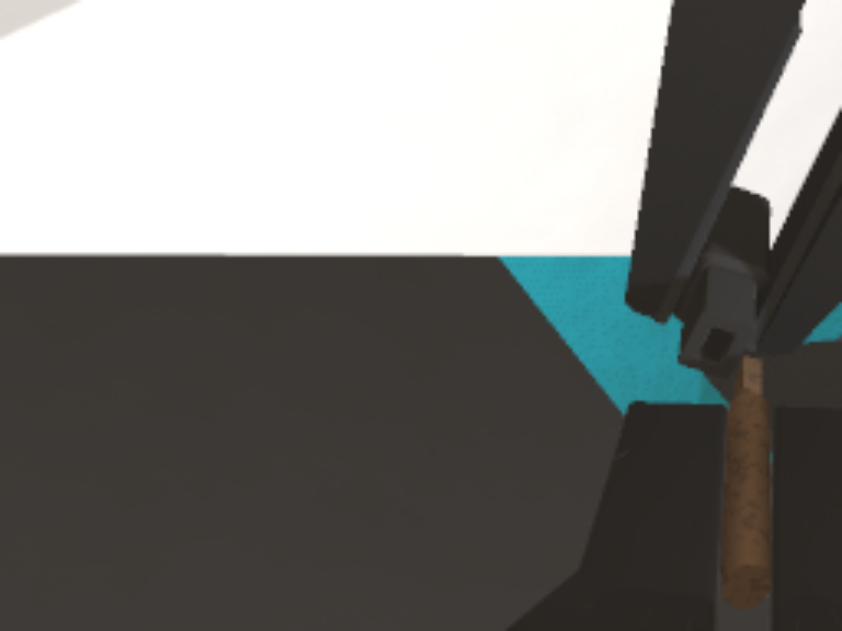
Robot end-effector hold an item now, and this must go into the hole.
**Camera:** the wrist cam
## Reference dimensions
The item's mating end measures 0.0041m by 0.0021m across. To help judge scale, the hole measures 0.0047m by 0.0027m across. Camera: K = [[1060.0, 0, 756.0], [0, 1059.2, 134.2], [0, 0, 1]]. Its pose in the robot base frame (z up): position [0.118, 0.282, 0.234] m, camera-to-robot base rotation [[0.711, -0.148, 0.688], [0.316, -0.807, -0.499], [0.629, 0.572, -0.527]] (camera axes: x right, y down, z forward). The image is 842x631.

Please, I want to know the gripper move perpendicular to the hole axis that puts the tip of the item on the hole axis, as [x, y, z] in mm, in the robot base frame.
[-3.2, 2.1, -3.0]
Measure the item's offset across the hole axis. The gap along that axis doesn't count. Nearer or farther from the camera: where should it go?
nearer
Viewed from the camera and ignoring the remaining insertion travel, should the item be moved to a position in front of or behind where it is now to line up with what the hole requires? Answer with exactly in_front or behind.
in_front
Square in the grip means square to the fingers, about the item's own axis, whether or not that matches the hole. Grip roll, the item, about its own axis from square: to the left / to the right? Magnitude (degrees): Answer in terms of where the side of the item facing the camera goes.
Unclear from this view: somewhere between 13 deg left and 15 deg right. I'd look again from closer, or from another side.
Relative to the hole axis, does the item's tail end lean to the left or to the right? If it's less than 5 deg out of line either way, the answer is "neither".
neither
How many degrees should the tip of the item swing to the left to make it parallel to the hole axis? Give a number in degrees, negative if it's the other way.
-1
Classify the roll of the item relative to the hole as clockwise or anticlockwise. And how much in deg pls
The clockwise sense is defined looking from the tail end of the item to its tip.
Can't tell exactly from this view: somewhere between 13 deg clockwise and 15 deg anticlockwise. I'd look again from closer, or from another side.
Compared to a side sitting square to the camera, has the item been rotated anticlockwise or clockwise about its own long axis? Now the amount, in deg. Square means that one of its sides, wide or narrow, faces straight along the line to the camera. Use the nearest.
Unclear from this view: somewhere between 36 deg clockwise and 8 deg clockwise. A closer look or another angle would help.
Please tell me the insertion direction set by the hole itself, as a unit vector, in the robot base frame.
[0.68, 0.00, -0.73]
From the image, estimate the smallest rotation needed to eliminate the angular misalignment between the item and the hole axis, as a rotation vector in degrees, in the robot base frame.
[2, 0, 2]
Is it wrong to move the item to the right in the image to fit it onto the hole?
Yes
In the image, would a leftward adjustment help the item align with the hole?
Yes
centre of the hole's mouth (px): (715, 346)
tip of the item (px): (747, 371)
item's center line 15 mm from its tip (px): (747, 474)
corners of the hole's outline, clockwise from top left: (711, 327), (734, 335), (719, 364), (696, 357)
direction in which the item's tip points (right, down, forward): [0.00, -0.48, 0.88]
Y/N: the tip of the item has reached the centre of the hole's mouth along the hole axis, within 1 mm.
yes
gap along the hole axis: 0.3 mm
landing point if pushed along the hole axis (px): (748, 369)
